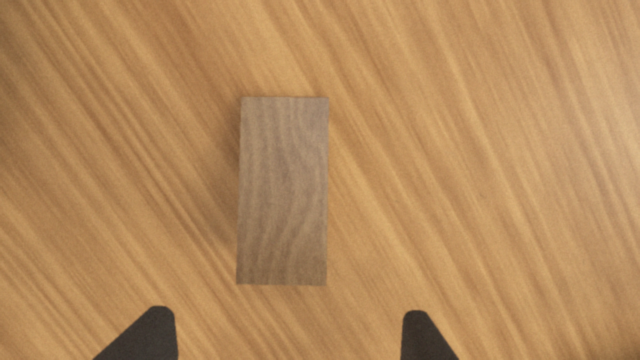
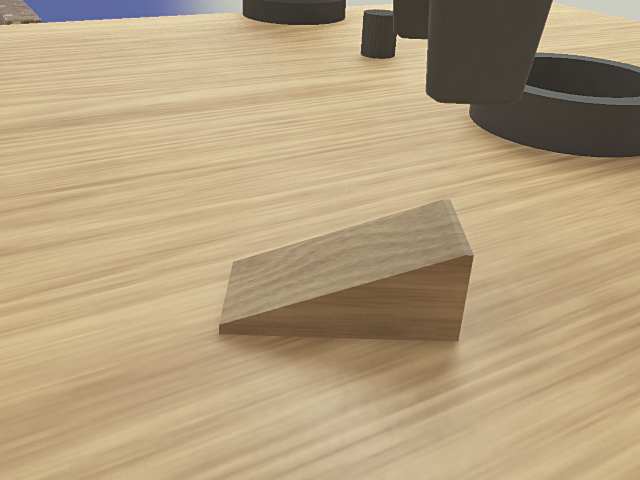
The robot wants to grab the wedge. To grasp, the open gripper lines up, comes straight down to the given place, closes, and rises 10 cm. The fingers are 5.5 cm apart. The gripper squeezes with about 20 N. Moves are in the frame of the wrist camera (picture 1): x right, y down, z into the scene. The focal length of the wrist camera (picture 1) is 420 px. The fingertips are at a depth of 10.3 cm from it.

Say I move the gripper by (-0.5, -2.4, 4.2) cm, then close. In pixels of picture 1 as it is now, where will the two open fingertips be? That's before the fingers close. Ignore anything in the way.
(203, 222) and (362, 224)

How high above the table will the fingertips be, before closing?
1.9 cm

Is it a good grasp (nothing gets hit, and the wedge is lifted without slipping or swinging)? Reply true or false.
true

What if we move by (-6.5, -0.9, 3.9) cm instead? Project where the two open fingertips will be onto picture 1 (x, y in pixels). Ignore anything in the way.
(23, 265) and (184, 268)

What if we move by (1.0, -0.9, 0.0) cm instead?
(216, 299) and (441, 302)

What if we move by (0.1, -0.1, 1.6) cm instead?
(197, 311) and (392, 314)
